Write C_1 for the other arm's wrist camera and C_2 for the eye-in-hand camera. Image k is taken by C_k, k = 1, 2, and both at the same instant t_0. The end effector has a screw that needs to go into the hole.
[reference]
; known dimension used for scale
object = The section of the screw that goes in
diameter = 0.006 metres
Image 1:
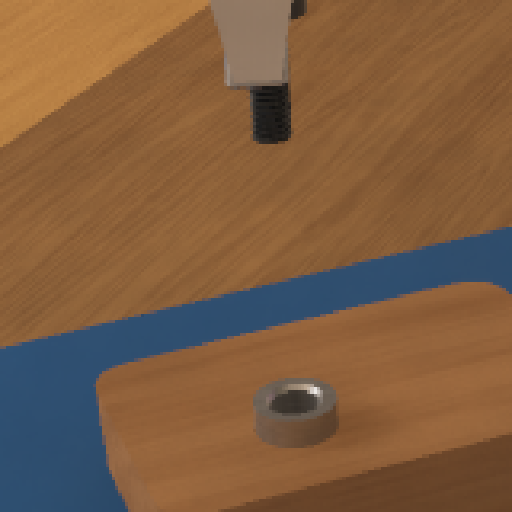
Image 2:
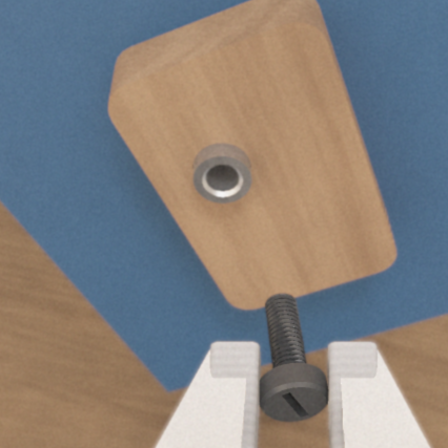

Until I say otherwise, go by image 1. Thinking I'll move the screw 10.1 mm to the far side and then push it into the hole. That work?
Not yet. That move goes the wrong way. Swing the screw's back end 2 degrees to the near side, pivoting on its tip. Shift the screw 10.1 mm to the near side. Then slide it straight in.
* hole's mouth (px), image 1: (294, 398)
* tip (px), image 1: (272, 137)
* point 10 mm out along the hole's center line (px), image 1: (290, 340)
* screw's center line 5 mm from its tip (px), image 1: (270, 103)
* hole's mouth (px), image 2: (222, 180)
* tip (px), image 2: (280, 303)
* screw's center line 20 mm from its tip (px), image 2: (293, 394)
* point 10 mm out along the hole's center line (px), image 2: (223, 210)
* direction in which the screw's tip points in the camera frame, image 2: [-0.13, -0.76, 0.64]
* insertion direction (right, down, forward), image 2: [-0.09, -0.74, 0.66]
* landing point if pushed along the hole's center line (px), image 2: (268, 176)
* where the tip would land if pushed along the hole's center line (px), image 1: (290, 365)
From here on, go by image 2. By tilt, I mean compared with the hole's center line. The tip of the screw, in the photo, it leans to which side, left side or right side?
left
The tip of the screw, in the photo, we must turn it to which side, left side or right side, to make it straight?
right
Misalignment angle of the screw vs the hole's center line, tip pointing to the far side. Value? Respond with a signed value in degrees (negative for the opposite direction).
-1
